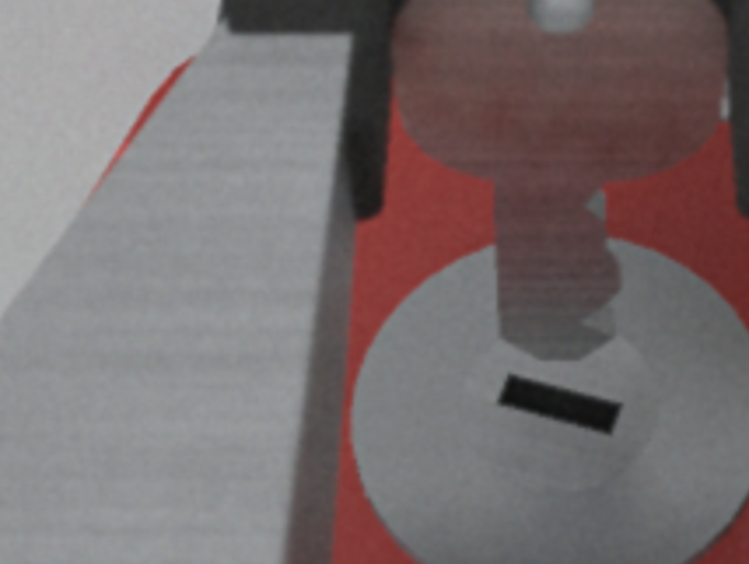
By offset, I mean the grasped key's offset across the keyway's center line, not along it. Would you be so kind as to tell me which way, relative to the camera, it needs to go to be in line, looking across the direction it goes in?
Toward the camera

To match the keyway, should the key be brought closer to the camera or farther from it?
Closer

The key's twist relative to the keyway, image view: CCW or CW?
CCW

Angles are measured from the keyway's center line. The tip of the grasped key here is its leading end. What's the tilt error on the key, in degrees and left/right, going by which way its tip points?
3.0° left
